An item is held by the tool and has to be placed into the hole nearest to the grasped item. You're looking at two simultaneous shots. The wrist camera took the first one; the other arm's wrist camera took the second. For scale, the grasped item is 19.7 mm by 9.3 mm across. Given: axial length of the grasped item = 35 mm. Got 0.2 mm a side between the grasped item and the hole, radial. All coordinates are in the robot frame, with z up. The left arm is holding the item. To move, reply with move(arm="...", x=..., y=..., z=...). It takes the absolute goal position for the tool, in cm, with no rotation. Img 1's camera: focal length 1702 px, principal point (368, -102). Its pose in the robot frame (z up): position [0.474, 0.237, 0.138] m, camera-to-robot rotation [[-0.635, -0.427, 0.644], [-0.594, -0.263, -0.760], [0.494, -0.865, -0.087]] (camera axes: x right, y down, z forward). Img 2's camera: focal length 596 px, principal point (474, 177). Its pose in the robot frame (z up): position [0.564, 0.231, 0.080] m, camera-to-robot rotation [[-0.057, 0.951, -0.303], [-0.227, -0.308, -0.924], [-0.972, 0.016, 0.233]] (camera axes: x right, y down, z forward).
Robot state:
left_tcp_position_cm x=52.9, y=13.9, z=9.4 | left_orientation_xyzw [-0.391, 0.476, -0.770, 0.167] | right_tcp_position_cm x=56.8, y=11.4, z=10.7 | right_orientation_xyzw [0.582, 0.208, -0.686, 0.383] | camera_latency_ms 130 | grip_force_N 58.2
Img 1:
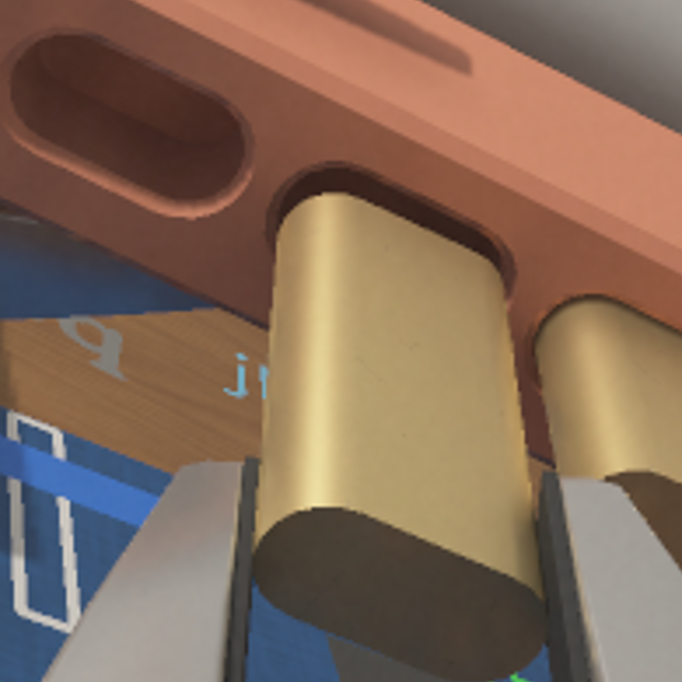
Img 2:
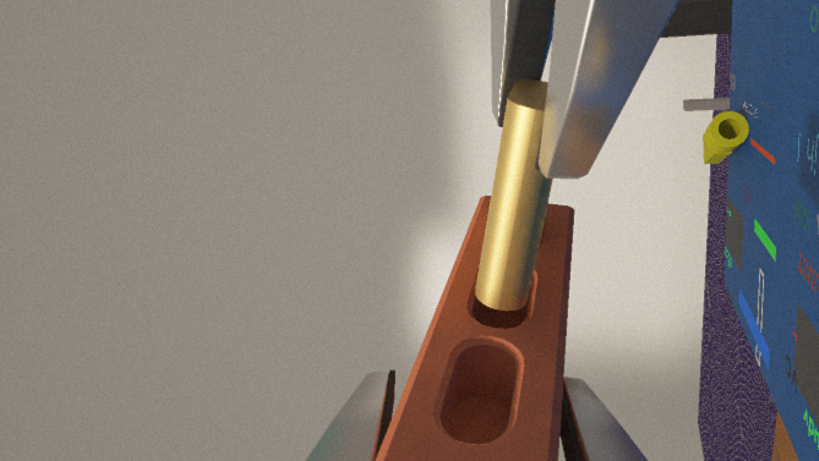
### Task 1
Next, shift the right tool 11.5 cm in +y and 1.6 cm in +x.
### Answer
move(arm="right", x=58.4, y=22.9, z=10.7)
